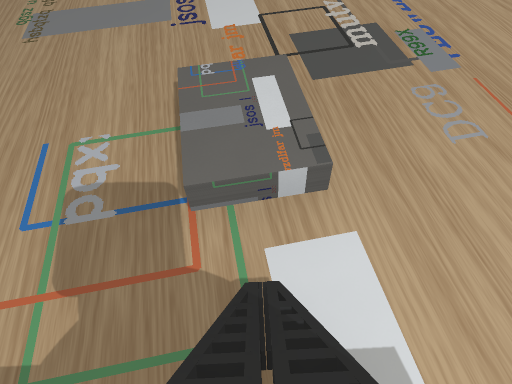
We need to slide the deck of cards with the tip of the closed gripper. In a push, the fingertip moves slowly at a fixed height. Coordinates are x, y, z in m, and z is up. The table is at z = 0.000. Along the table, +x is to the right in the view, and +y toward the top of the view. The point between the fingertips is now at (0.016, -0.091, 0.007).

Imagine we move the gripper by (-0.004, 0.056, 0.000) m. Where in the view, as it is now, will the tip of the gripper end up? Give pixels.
(251, 170)

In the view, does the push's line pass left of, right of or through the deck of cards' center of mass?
Through it

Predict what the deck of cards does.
It slides along with almost no turn.
